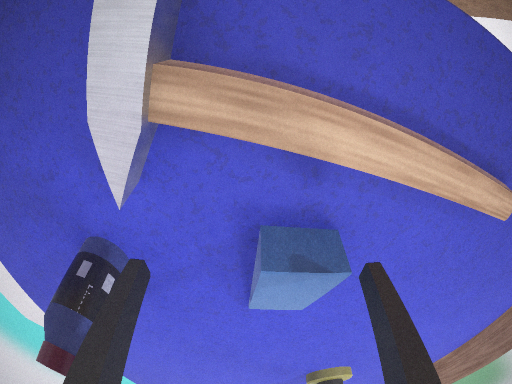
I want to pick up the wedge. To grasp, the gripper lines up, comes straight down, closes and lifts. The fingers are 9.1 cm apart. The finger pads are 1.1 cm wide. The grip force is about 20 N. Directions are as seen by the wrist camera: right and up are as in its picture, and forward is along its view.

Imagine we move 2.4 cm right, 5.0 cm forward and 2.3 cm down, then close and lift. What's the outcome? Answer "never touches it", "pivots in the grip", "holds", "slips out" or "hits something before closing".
holds

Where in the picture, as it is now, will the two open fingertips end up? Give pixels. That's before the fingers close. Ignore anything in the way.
[220, 279] and [360, 276]

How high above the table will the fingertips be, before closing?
1.2 cm
